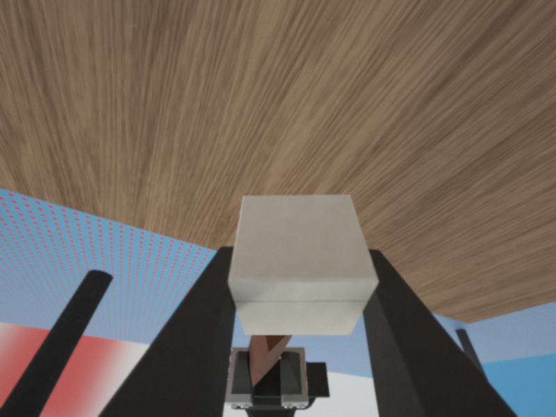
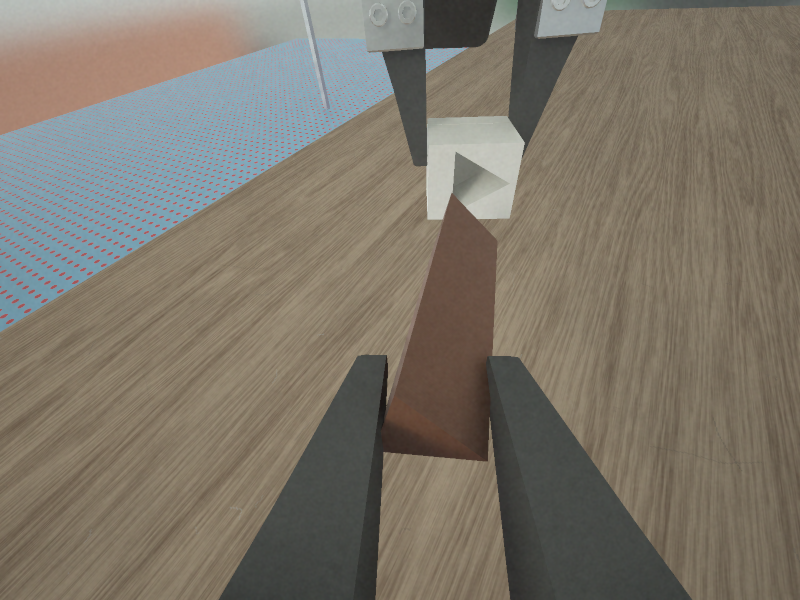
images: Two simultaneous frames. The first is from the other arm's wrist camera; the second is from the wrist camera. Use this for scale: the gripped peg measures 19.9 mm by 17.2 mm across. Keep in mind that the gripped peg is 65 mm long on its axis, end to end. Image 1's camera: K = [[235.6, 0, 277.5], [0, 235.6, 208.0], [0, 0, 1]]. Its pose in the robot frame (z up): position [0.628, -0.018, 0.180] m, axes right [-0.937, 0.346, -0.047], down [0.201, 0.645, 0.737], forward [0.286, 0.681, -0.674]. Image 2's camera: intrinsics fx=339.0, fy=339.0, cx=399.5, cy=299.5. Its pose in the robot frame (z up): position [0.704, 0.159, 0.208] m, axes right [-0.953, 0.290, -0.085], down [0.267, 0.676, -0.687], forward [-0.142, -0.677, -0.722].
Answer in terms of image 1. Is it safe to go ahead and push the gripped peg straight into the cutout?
Not yet. Tilt the gripped peg's rear end 11° to the right, pivoting on its leading end. Twist it 14° anticlockwise, as seen from its rear end. Shift the gripped peg 7 mm to the right. Then push it straight in.
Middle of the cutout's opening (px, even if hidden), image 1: [295, 291]
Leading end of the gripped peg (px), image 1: [276, 324]
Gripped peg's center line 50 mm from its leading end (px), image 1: [262, 358]
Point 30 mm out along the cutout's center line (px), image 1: [292, 325]
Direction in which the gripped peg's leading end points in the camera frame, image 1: [0.17, -0.72, -0.67]
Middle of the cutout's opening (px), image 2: [472, 184]
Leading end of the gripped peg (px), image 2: [459, 228]
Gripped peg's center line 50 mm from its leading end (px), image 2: [432, 363]
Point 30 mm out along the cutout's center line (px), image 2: [483, 228]
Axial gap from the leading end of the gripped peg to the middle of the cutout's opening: 30 mm
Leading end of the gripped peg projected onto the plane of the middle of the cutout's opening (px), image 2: [452, 185]
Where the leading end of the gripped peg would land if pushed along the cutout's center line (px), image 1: [275, 290]
